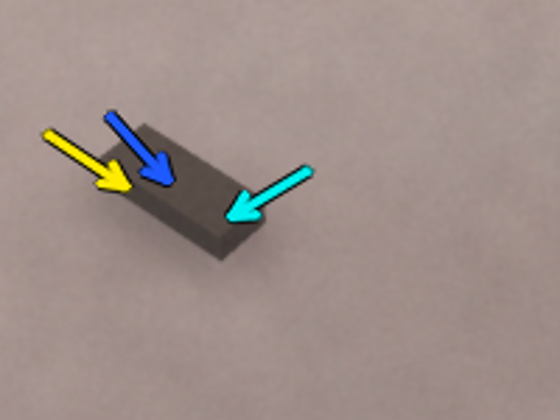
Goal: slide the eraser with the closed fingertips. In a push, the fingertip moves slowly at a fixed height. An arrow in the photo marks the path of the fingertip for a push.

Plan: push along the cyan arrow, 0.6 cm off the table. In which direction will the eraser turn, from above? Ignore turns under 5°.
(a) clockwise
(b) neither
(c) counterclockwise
a

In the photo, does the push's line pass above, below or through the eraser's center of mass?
Below it

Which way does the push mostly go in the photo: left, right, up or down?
left

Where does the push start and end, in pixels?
From [307, 171] to [231, 216]
